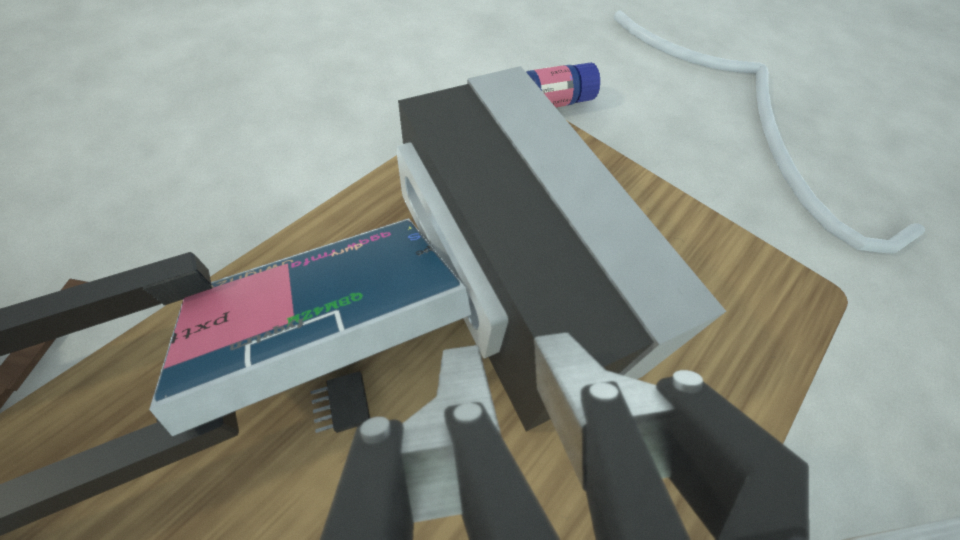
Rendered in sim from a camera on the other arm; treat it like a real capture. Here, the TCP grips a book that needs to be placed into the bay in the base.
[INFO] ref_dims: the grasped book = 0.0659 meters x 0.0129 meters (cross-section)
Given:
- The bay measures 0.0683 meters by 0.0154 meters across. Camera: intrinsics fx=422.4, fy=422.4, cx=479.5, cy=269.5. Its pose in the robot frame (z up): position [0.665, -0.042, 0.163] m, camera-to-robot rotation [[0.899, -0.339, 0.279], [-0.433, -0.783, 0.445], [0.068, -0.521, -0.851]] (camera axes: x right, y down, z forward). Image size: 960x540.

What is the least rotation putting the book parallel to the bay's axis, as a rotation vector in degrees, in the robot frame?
[0, 0, 0]
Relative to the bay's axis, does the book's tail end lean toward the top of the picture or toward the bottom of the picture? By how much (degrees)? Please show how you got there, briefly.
Leading end at [435, 259]
50 mm back along its center line: [303, 306]
If it were straight, that would be at [303, 306]
The difference has a component of 0.0 px toward the bottom of the picture
At about 2.85 px/mm, that's 0.0 / 2.85 = 0.0 mm
Its tail end leans asin(0.0 / 50) = 0° that way
Answer: 0°
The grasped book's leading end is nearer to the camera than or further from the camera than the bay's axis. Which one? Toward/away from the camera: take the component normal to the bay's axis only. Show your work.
Leading end at [435, 259], bay at [438, 247]
Gap along the axis ≈ 1.3 mm
Pushed straight in, it lands at [438, 258]
Its miss has a component of 3.5 px further from the camera
Scale that way ≈ 0.54 px/mm
Offset = 3.5 / 0.54 = 6.5 mm
Answer: further
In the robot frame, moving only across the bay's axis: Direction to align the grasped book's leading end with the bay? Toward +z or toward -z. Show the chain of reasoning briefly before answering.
Move toward the bottom of the picture ≈ -3.6 mm, along [0.00, -0.85, -0.53]
Move further from the camera ≈ -6.6 mm, along [0.00, 0.53, -0.85]
z: -3.6 × -0.53 + -6.6 × -0.85 = 7.5 mm
Answer: +z
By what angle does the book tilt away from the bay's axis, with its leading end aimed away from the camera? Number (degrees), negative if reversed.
0
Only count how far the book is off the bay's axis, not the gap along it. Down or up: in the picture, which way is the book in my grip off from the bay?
down
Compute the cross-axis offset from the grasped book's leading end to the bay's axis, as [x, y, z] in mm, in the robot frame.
[0.0, -0.4, 7.5]
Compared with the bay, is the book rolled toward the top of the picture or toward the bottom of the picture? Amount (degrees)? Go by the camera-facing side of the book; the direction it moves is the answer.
29° up
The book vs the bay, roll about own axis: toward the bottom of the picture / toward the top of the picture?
up
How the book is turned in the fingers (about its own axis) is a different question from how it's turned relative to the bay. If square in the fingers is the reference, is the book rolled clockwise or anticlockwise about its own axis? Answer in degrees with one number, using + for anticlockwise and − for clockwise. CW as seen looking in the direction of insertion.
29
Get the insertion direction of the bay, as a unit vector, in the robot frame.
[1.00, 0.00, 0.00]
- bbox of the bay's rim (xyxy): [403, 170, 479, 334]
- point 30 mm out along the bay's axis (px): [359, 275]
